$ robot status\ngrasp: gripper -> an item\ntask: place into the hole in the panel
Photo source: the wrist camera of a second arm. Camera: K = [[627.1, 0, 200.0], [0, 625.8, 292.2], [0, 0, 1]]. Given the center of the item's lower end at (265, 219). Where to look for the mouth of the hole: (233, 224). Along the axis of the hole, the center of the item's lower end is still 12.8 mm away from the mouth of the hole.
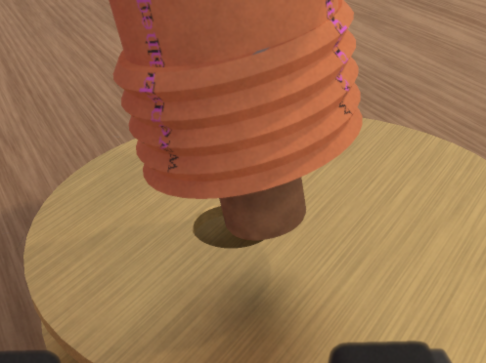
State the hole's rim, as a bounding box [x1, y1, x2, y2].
[193, 203, 273, 247]

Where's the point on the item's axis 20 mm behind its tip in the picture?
(250, 138)

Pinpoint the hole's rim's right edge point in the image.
(273, 223)

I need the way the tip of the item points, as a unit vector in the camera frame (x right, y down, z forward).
[0.23, 0.79, 0.57]

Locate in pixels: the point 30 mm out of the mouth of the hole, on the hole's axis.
(229, 116)

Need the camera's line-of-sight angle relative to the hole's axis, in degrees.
57

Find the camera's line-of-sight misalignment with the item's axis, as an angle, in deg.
60

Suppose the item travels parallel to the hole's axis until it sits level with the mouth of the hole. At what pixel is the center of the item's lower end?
(265, 263)

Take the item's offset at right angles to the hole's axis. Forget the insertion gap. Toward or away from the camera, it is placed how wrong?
Too much toward the camera

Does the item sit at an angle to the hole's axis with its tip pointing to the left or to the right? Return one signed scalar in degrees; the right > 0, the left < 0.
10

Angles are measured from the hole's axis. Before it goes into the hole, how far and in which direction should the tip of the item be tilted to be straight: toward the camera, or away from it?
3° away from the camera

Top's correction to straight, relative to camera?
3° toward the camera.
